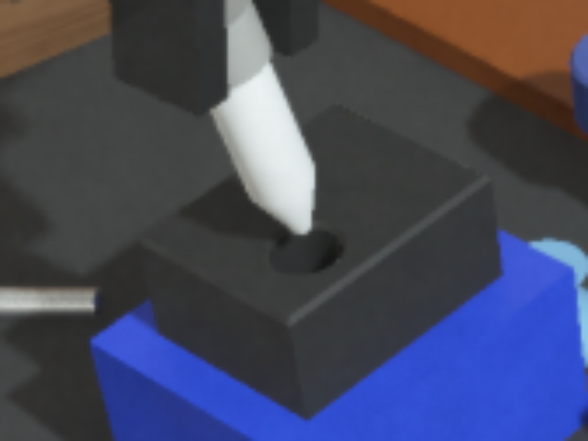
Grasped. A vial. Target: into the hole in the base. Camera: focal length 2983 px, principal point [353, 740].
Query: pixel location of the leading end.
[302, 228]
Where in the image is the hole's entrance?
[304, 247]
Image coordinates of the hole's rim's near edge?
[308, 270]
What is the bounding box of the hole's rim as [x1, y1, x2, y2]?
[268, 224, 341, 271]
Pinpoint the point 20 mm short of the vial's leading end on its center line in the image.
[266, 147]
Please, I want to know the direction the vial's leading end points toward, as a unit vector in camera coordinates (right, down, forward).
[0.31, 0.61, 0.73]
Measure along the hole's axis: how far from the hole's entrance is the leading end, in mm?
4.7 mm
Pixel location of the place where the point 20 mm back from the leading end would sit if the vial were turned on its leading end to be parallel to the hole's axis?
[286, 140]
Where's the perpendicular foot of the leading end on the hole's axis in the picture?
[301, 227]
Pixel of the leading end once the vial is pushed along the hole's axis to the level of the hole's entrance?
[306, 248]
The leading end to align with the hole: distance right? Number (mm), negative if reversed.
-0.2
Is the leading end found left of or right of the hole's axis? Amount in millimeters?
0.2 mm right
